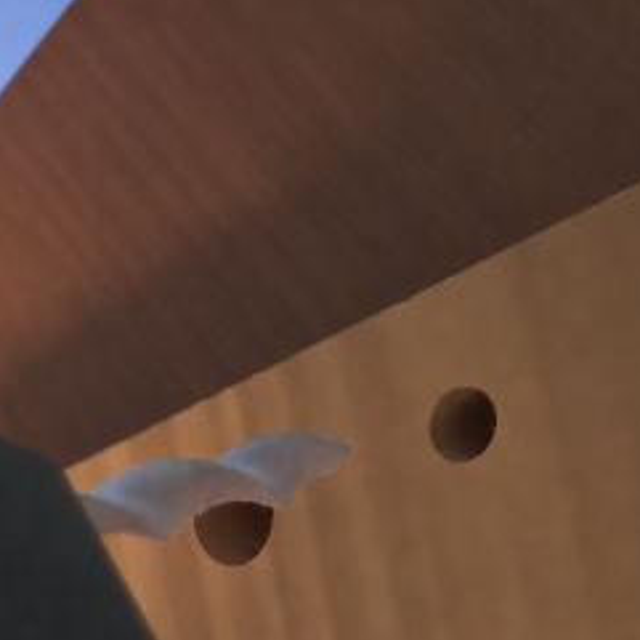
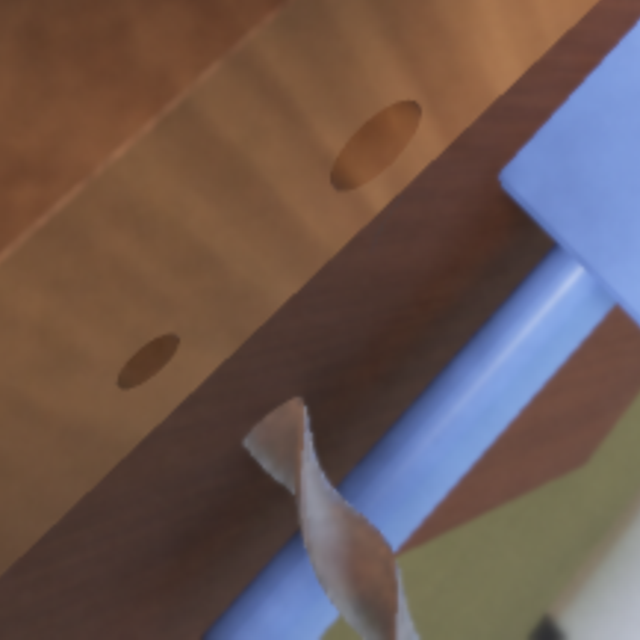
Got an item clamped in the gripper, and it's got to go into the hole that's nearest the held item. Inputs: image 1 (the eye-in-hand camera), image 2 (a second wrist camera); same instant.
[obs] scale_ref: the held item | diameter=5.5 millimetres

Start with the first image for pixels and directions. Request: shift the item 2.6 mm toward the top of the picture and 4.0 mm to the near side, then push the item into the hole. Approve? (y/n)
No. Swing the item's tail end 7.3° toward the top of the picture and 9.3° to the far side, pivoting on its leading end. Then make that move, and guide it straight in.
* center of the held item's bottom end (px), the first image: x=320, y=460
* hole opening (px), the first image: x=462, y=424
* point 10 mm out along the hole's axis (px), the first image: x=377, y=424
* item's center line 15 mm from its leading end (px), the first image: x=203, y=490
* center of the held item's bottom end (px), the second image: x=273, y=420
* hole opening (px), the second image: x=148, y=361
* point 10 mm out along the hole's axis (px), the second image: x=221, y=457
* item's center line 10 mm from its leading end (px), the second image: x=335, y=530
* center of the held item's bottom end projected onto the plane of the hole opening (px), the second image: x=188, y=314
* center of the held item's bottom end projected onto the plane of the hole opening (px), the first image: x=414, y=458
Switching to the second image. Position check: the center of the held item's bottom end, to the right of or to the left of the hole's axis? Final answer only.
right
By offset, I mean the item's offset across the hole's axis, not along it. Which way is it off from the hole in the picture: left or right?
Right
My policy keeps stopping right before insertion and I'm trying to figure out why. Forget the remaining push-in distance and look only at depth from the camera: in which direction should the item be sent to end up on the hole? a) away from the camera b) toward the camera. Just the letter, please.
a
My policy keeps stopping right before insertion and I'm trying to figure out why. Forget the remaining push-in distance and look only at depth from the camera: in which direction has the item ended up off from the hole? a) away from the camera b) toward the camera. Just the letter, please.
b
